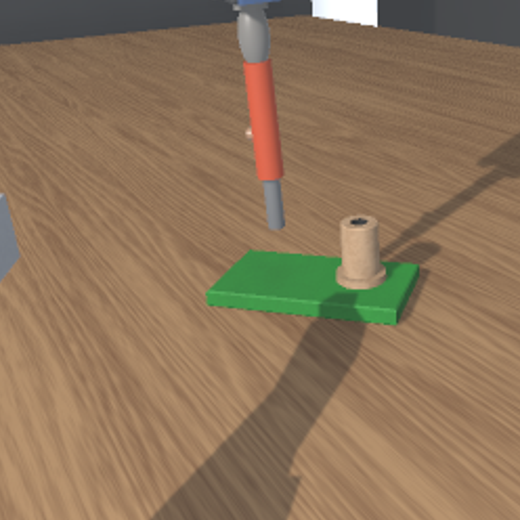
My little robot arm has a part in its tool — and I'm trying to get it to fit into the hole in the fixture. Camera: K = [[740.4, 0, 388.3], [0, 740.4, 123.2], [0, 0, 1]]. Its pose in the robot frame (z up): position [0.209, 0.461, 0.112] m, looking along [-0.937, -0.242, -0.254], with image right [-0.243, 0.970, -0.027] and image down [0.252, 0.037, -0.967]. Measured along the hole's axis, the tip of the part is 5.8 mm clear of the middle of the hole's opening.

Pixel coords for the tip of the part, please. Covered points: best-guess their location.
(277, 226)
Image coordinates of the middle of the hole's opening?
(359, 221)
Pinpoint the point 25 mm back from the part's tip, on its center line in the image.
(267, 143)
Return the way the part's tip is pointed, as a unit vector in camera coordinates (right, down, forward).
[0.07, 0.96, 0.28]
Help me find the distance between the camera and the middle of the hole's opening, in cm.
23.2 cm
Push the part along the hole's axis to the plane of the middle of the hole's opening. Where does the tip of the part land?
(278, 245)
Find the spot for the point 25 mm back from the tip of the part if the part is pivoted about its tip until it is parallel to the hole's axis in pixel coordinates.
(271, 143)
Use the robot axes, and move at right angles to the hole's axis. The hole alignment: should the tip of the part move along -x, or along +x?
-x
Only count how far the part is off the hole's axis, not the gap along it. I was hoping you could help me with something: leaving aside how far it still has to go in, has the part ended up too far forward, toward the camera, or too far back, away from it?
forward
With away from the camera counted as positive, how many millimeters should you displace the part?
14 mm
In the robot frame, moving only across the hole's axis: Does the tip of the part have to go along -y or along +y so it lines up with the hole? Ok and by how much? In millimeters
18 mm +y
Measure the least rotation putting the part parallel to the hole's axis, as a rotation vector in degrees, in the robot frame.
[-2, -2, 0]
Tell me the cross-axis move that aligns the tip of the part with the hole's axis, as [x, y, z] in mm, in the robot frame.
[-21.5, 18.1, 0.0]
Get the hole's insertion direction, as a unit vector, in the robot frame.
[0.00, 0.00, -1.00]
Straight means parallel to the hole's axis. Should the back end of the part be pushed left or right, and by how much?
Right, 3°
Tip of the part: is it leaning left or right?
Right.
